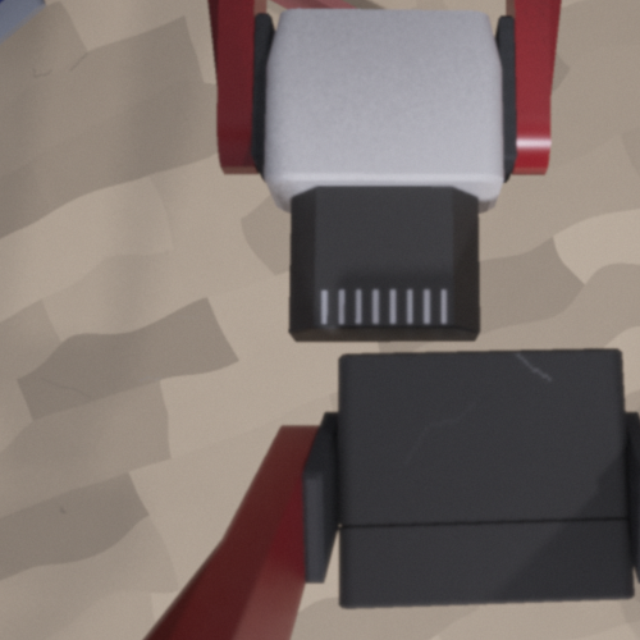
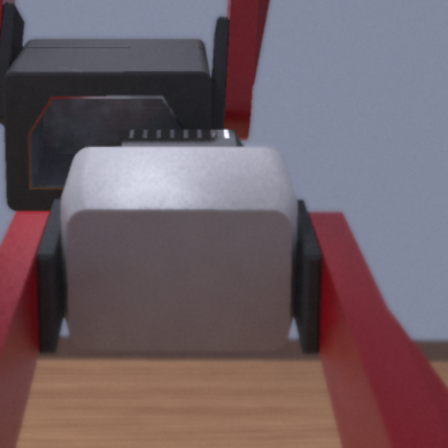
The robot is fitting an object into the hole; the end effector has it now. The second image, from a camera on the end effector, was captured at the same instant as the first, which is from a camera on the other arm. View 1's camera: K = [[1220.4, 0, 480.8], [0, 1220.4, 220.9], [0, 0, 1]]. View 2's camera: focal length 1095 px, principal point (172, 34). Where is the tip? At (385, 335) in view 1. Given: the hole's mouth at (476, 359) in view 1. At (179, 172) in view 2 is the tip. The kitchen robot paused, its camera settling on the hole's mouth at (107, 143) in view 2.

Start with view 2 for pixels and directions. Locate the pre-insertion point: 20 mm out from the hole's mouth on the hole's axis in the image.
(99, 191)
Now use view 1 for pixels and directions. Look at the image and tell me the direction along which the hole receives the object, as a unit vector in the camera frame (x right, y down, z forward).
[0.03, 0.98, -0.21]
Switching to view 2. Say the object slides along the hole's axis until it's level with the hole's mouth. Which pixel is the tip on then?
(178, 165)
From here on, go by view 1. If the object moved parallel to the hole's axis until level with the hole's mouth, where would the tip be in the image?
(385, 364)
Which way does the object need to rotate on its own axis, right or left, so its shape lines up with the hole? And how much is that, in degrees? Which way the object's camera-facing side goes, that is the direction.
0°
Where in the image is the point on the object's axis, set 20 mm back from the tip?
(385, 158)
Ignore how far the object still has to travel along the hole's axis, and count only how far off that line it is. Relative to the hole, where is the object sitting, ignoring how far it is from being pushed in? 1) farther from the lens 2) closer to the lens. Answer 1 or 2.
1
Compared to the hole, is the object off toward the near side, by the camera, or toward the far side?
Toward the far side, 3 mm.
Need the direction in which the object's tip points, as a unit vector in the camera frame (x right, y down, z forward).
[0.01, 0.98, -0.22]
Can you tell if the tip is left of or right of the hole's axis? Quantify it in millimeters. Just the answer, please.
10 mm left
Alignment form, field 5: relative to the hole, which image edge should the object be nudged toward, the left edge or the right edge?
Right edge
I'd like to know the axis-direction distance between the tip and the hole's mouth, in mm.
3
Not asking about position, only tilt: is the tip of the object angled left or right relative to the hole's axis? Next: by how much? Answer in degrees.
1° left
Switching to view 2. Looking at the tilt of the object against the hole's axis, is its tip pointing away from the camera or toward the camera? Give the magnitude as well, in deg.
1° toward
